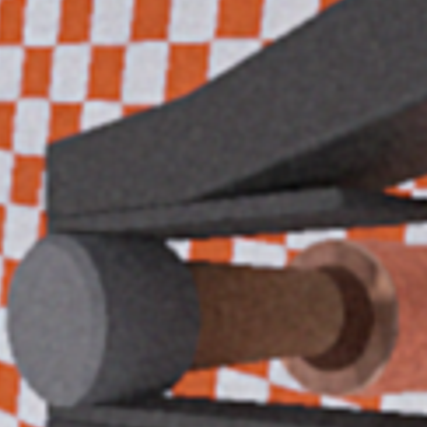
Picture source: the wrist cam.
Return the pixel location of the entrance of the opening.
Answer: x=328, y=318
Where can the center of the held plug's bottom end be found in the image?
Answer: x=309, y=311
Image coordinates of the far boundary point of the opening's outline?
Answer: x=286, y=318
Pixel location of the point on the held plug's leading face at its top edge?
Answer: x=308, y=268
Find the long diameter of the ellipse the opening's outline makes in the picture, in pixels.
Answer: 108 px
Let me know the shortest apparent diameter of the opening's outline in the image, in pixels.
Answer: 87 px
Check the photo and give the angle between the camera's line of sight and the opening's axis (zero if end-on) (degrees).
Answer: 39 deg
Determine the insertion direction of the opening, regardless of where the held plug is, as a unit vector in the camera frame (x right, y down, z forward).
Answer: [0.81, 0.00, 0.59]
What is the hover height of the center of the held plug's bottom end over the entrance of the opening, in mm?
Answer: 2.9 mm
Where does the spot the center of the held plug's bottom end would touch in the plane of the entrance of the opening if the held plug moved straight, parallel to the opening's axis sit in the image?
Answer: x=325, y=311
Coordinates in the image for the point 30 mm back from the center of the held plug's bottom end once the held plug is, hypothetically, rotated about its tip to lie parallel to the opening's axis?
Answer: x=114, y=310
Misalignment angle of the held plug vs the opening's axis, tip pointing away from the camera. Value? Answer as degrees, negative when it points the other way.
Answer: -4
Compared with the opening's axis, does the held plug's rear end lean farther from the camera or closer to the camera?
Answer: Farther
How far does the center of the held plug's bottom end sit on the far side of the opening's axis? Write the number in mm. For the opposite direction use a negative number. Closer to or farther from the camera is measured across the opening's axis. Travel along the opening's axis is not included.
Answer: 0.4
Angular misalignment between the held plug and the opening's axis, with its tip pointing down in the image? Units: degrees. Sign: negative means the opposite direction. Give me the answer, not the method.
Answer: -2
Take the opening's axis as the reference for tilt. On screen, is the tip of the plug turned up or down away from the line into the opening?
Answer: up
